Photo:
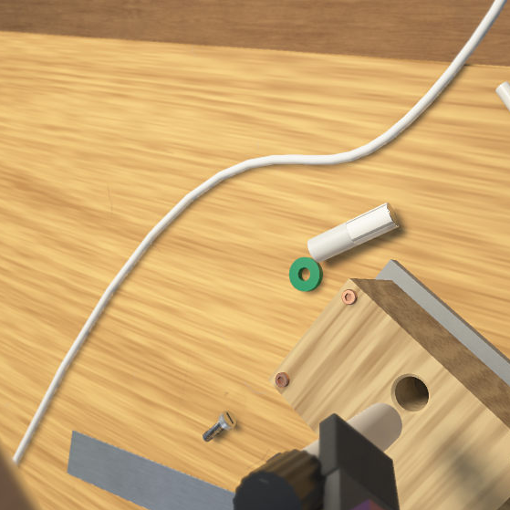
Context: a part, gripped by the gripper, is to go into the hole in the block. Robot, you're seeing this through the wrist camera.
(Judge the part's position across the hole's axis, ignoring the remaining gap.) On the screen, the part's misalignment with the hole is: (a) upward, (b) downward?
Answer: (b) downward
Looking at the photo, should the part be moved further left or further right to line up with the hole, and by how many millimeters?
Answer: Further left, 2.0 mm
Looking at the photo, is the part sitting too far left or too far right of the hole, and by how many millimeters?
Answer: Too far right, 2.0 mm
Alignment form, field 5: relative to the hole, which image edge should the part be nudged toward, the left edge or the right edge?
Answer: Left edge
